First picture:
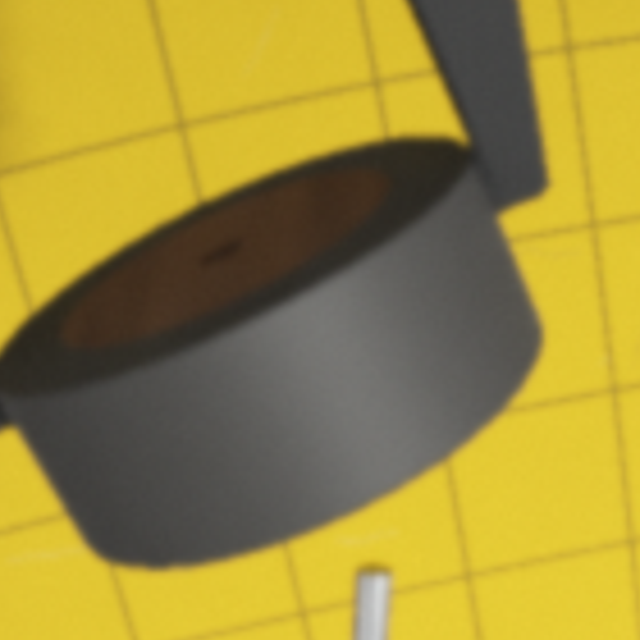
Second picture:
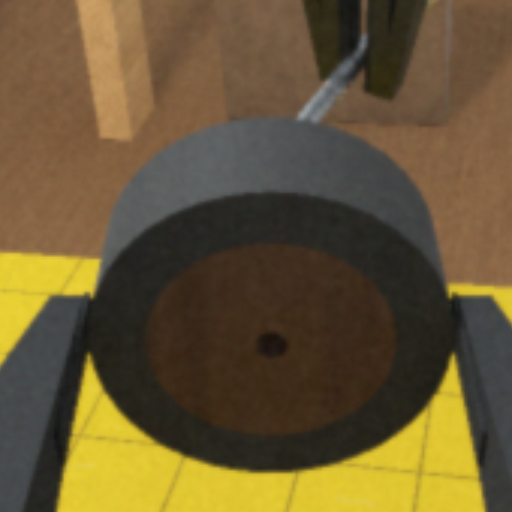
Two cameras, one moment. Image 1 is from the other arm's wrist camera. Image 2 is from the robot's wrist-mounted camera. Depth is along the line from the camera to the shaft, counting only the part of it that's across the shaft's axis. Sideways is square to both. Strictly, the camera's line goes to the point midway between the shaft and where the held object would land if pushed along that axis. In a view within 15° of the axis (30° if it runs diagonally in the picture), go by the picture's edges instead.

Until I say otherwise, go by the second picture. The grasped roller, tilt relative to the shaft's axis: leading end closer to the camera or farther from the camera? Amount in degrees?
19° farther
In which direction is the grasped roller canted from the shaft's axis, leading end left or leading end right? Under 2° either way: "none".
Left
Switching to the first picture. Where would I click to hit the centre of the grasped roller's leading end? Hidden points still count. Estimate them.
(309, 424)
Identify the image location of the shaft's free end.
(374, 569)
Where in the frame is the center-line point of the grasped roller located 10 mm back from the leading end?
(265, 337)
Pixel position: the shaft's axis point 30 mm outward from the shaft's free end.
(392, 267)
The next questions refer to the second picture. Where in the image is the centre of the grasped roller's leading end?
(271, 259)
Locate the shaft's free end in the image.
(268, 171)
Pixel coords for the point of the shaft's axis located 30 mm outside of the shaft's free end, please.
(170, 294)
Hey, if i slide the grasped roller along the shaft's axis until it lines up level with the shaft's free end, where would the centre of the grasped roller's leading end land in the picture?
(308, 207)
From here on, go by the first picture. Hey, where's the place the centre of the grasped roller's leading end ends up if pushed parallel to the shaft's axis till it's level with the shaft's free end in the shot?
(303, 549)
